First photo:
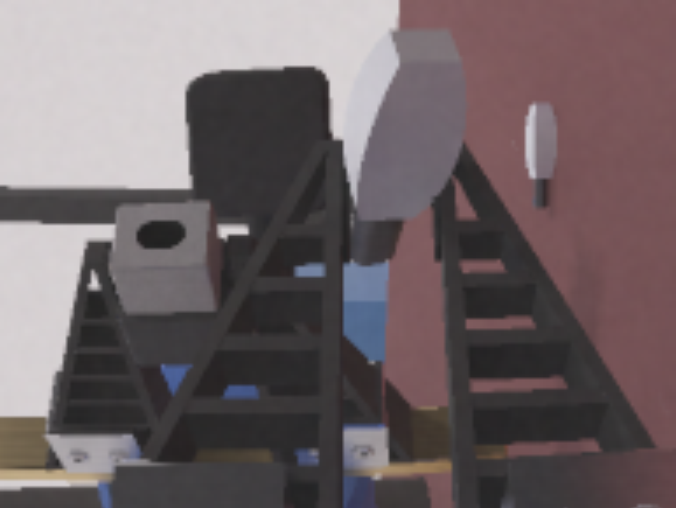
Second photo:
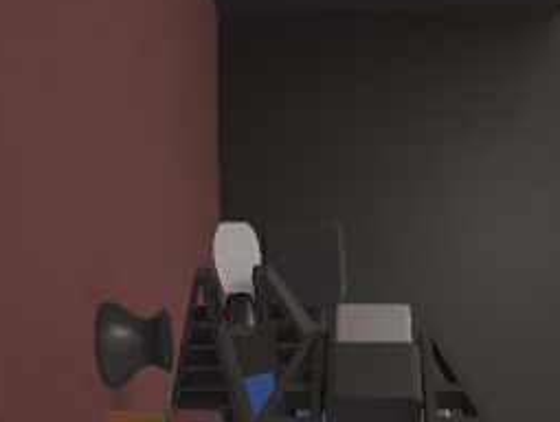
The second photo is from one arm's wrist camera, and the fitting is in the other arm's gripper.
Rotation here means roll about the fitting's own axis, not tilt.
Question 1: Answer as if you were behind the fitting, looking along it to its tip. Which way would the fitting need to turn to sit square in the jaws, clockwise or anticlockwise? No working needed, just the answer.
Clockwise

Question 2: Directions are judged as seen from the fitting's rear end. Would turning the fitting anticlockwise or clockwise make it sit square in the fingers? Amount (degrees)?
12.0° clockwise
